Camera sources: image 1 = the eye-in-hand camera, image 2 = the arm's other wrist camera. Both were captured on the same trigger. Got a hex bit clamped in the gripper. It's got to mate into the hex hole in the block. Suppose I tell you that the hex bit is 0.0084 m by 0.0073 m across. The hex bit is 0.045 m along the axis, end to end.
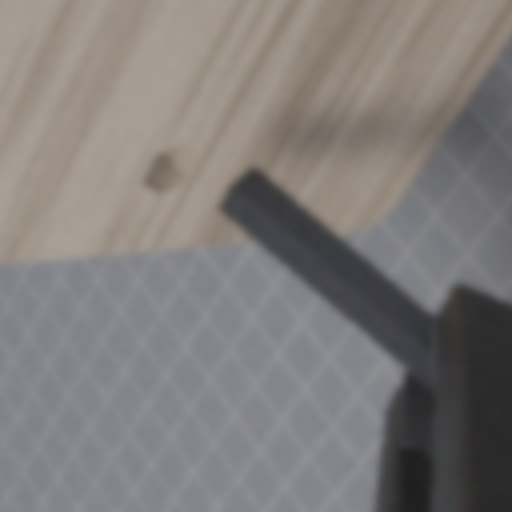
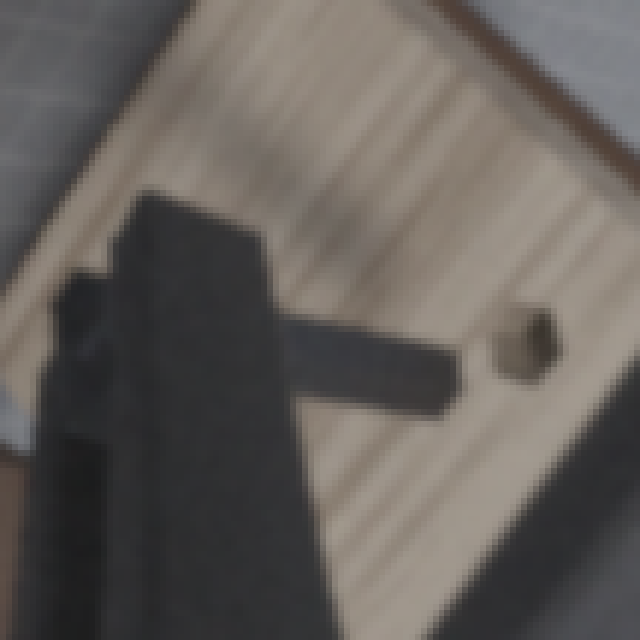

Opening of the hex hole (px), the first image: (172, 168)
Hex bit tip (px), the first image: (238, 188)
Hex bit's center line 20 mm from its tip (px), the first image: (357, 288)
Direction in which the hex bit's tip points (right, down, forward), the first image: [-0.76, -0.64, 0.08]
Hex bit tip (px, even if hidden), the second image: (437, 381)
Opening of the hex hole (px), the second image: (523, 343)
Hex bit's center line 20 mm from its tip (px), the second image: (291, 353)
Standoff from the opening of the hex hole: 9.9 mm
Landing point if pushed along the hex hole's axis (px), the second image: (483, 375)
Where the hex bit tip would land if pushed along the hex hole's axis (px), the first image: (195, 136)
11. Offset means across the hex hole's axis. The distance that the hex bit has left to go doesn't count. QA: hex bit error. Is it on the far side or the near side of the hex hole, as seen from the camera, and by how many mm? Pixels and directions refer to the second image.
Far side, 4.8 mm
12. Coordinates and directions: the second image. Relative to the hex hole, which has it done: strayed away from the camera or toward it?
away
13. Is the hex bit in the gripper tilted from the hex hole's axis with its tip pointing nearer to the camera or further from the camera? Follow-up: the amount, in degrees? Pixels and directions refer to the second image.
12 degrees nearer
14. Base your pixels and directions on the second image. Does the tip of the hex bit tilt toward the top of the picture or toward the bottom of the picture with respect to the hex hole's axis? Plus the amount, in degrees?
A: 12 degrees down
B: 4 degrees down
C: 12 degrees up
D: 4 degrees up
A
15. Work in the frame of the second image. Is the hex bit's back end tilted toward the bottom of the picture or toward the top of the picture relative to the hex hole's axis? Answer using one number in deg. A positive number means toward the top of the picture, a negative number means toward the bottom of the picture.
12
